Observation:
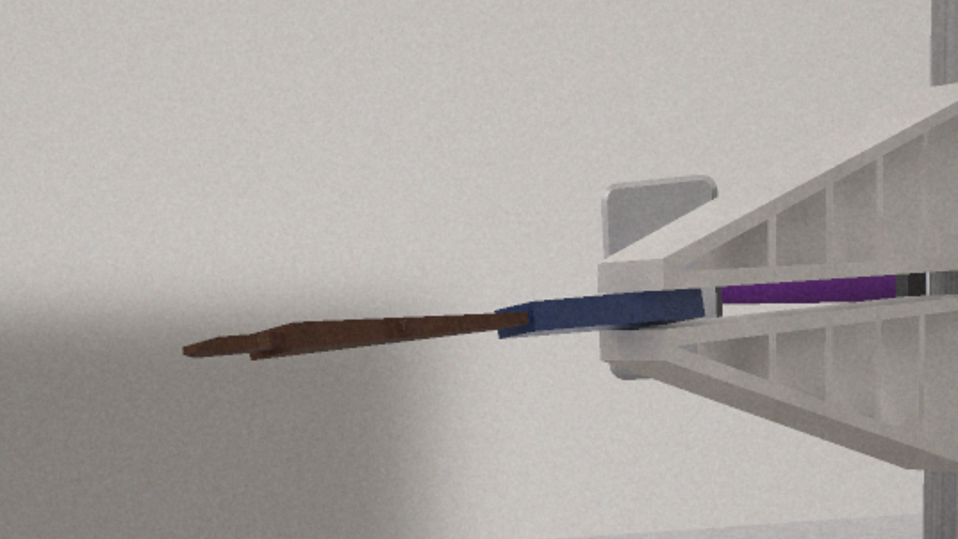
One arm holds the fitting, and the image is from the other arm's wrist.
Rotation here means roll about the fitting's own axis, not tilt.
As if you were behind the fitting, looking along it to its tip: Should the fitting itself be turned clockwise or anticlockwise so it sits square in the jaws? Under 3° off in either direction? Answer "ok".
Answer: anticlockwise
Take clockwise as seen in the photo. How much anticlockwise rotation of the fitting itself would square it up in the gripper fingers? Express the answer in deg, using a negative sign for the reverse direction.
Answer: -9
